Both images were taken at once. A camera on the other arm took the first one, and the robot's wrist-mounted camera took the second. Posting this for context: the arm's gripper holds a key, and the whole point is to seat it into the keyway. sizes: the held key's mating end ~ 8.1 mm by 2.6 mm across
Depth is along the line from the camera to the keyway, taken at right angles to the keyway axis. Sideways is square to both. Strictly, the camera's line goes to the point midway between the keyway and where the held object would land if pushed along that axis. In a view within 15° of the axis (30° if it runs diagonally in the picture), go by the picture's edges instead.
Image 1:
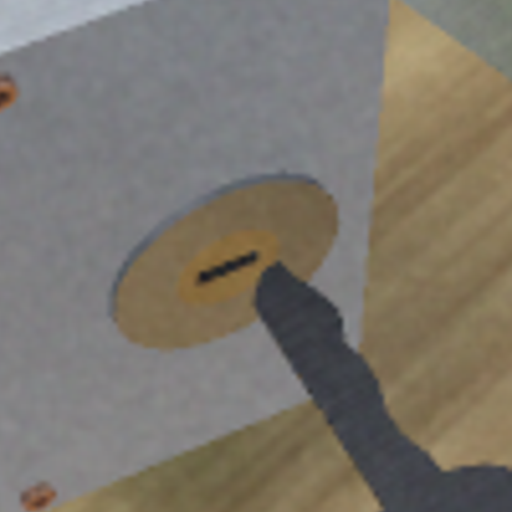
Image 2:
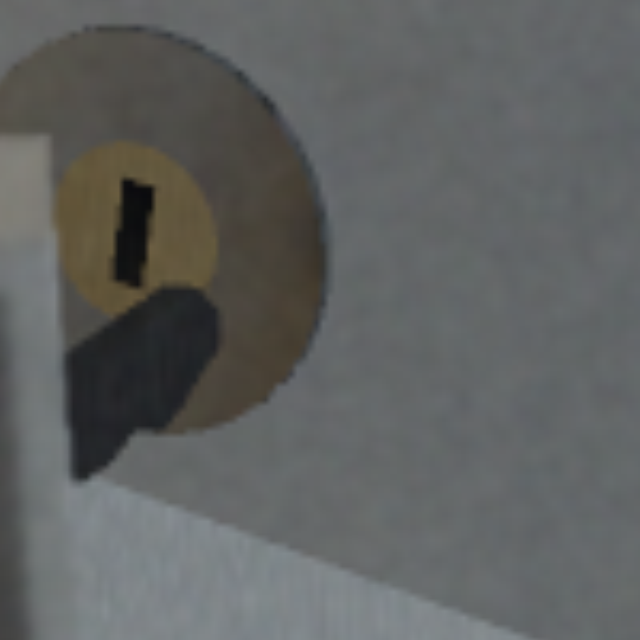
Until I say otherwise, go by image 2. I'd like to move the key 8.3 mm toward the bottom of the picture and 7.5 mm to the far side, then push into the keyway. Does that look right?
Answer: Not yet. That move goes the wrong way. Tilt the key's rear end 2° toward the top of the picture, pivoting on its leading end. Turn it 11° clockwise, as seen from its rear end. Shift the key 8.3 mm toward the top of the picture and 7.5 mm to the far side. Then push it straight in.

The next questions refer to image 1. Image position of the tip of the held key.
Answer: (271, 271)

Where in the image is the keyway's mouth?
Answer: (227, 267)

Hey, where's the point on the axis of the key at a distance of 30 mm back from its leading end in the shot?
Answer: (403, 472)

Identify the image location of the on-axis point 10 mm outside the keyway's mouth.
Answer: (265, 329)

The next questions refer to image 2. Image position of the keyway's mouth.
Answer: (133, 233)

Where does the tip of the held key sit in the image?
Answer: (204, 327)

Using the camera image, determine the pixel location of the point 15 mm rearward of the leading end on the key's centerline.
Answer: (102, 404)

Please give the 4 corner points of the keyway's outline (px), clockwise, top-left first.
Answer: (123, 176), (155, 186), (142, 290), (110, 280)

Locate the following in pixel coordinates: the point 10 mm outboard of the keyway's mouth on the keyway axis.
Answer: (64, 271)

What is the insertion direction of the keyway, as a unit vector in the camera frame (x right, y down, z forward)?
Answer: [0.49, -0.17, 0.86]

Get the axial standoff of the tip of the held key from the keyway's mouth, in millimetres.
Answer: 9.4 mm

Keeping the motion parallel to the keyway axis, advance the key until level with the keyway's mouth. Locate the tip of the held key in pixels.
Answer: (265, 288)

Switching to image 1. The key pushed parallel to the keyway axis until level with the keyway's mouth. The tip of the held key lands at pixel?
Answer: (235, 211)

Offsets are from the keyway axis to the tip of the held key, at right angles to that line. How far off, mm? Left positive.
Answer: -4.3 mm

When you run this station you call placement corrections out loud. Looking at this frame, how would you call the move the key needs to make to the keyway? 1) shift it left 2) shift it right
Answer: 1

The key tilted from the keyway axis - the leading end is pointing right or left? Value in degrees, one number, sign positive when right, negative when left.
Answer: -2
